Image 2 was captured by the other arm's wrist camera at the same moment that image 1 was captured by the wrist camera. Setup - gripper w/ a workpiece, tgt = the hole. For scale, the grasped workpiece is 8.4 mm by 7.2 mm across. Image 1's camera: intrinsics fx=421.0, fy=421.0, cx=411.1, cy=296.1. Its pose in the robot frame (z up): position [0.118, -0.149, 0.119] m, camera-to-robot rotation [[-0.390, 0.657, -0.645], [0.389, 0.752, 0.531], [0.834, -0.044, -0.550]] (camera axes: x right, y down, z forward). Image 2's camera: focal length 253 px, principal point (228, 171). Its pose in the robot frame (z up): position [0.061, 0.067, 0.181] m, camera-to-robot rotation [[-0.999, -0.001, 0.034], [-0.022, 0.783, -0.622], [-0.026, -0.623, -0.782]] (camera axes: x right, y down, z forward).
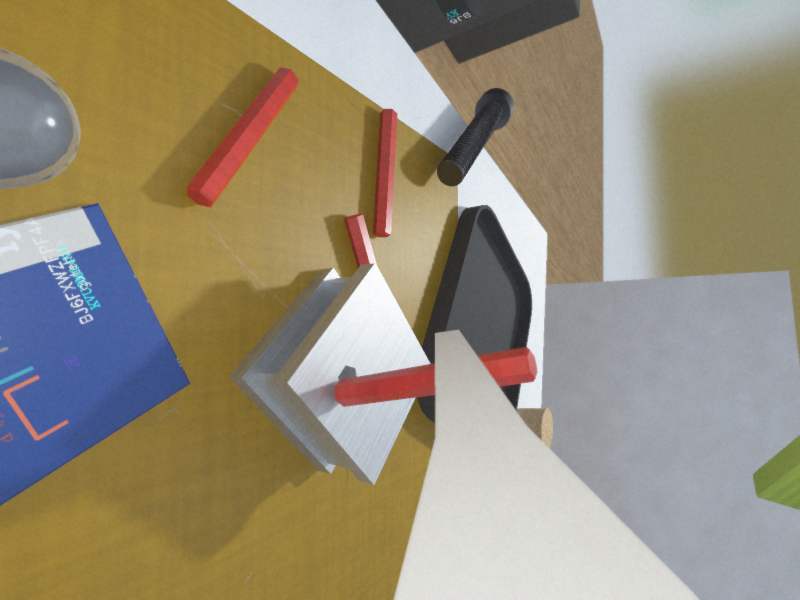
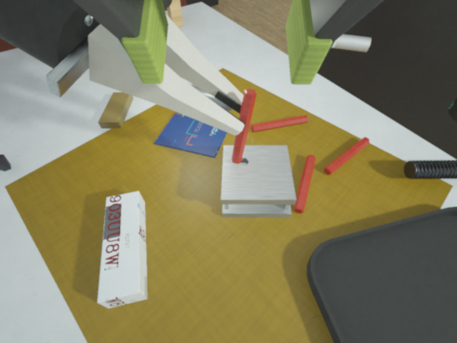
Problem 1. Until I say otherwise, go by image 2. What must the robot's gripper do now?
Tilt the workpiece's back end 9° to the left and 7° toward the viewer, pivoting on its tip. Twist it 19° anticlockwise, as seen from its back end. Shift the workpiece 5.5 mm to the right. Then guide it straight in.
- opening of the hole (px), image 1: (348, 379)
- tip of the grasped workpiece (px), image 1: (341, 393)
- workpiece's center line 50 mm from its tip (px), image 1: (491, 370)
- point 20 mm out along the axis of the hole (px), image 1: (399, 384)
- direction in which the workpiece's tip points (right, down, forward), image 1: [-0.84, 0.23, 0.50]
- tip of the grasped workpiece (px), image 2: (236, 160)
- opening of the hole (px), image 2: (242, 161)
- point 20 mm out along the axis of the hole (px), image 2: (243, 144)
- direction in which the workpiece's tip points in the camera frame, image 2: [-0.13, 0.70, 0.70]
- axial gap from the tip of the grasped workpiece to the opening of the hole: 0.8 mm
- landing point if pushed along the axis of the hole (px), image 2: (236, 161)
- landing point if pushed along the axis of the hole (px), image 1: (339, 393)
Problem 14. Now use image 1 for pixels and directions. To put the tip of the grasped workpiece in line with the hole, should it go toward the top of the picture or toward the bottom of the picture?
up
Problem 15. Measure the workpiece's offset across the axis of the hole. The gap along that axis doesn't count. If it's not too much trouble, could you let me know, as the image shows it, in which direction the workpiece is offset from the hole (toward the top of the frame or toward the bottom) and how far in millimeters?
Toward the bottom of the frame, 4.4 mm
